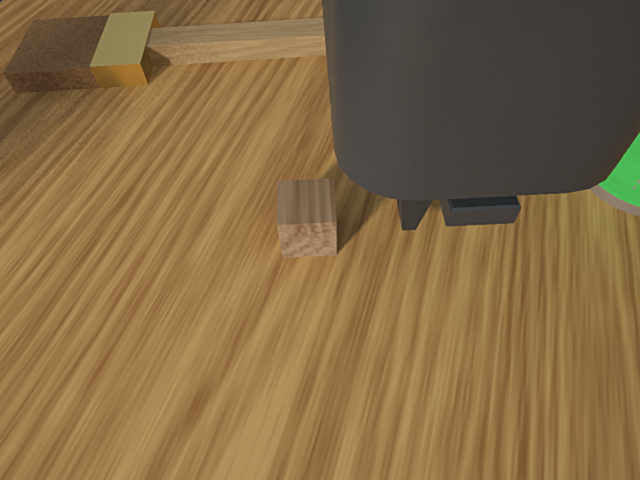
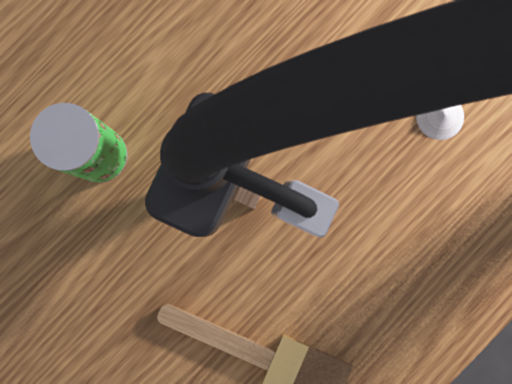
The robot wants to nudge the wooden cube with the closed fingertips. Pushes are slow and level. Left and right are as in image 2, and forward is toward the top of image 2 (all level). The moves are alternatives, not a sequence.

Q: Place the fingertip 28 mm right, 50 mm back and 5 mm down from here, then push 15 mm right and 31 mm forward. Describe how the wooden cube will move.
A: It slides, and turns counterclockwise by about 55° (seen from above).

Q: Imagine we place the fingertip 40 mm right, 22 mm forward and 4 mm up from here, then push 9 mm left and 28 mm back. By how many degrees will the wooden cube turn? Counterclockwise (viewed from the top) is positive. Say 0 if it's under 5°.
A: 24

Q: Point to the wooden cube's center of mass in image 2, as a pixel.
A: [248, 194]

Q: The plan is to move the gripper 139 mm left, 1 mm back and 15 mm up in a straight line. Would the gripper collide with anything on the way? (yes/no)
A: yes

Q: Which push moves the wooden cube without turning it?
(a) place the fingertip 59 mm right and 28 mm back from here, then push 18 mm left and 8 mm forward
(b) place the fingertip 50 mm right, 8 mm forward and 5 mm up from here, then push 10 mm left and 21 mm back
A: (a)

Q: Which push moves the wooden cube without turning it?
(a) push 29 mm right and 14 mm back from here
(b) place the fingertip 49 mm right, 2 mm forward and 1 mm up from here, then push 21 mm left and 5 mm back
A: (a)

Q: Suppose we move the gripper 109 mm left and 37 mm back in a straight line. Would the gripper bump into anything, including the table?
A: Yes.

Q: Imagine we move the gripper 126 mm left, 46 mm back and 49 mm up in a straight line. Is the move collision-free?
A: No.
